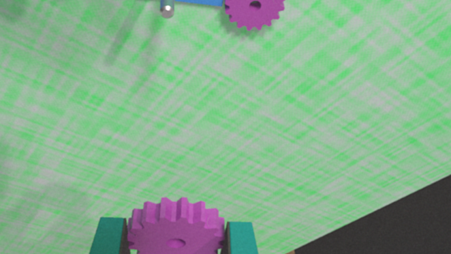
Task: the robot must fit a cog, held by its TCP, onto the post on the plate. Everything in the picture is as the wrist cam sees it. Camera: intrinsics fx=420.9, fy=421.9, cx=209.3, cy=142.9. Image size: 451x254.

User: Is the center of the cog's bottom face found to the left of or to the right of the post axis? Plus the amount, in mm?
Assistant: 6 mm right
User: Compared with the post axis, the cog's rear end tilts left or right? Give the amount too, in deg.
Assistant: 1° left
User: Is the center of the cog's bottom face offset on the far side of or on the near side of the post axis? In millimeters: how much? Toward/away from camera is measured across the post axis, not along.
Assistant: 24 mm to the far side
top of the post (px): [166, 13]
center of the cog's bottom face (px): [176, 223]
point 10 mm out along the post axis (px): [165, 29]
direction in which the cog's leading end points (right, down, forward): [-0.01, -0.76, 0.66]
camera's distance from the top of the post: 17.4 cm
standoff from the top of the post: 78 mm
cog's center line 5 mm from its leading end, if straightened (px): [176, 237]
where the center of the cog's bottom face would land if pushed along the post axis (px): [180, 61]
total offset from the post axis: 25 mm
